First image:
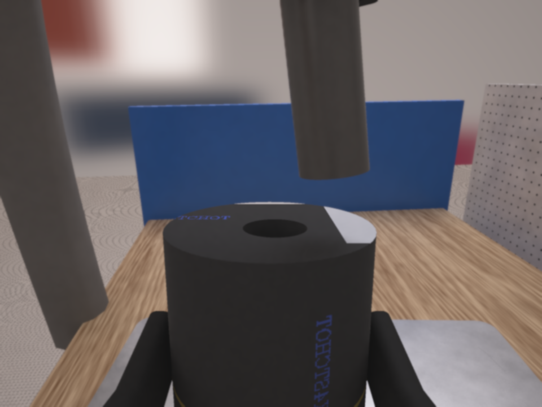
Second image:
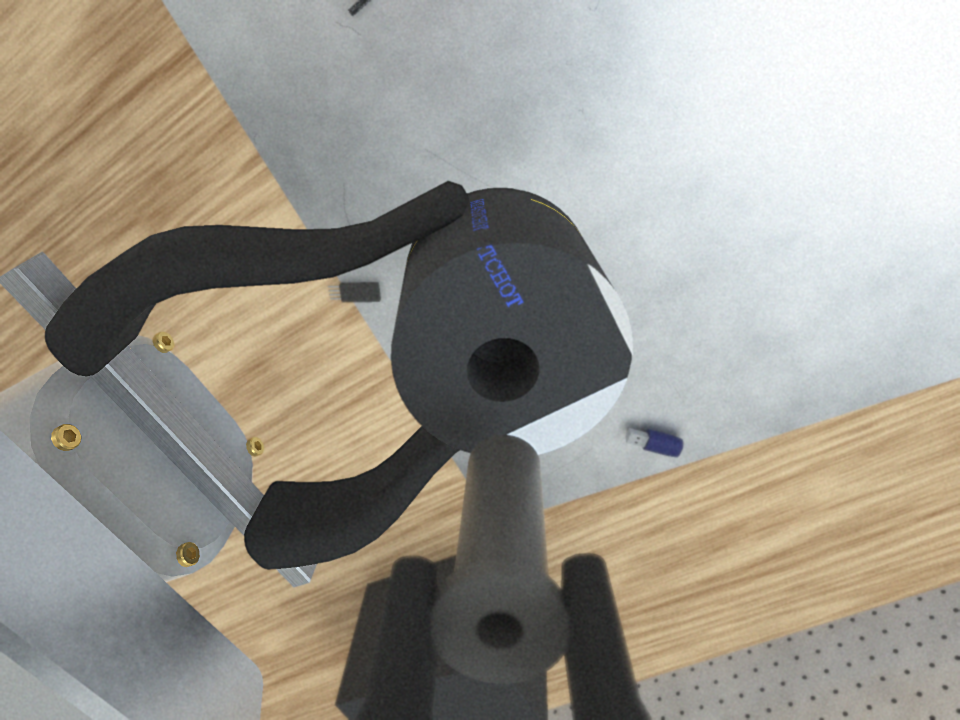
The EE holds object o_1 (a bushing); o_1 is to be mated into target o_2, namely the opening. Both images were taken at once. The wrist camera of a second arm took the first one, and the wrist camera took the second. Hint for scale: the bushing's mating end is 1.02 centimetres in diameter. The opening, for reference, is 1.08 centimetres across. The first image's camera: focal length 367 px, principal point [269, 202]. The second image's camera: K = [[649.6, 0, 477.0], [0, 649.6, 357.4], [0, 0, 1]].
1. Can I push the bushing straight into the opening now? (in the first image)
No. Swing the bushing's rear end 7 degrees right and 2 degrees away from the camera, pivoting on its tip. Move the bushing 0.9 cm left and 0.4 cm away from the camera. Then slide it straight in.
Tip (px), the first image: [333, 172]
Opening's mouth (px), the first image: [275, 227]
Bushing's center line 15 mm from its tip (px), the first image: [324, 64]
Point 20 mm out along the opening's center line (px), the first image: [275, 103]
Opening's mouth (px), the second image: [503, 370]
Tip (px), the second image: [504, 466]
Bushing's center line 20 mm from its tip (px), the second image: [501, 560]
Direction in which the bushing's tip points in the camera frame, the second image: [0.05, -0.37, 0.93]
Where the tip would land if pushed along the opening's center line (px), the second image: [499, 427]
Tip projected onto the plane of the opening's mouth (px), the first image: [331, 237]

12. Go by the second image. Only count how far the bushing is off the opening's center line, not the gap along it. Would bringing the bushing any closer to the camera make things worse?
No

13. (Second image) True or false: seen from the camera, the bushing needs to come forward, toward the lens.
True
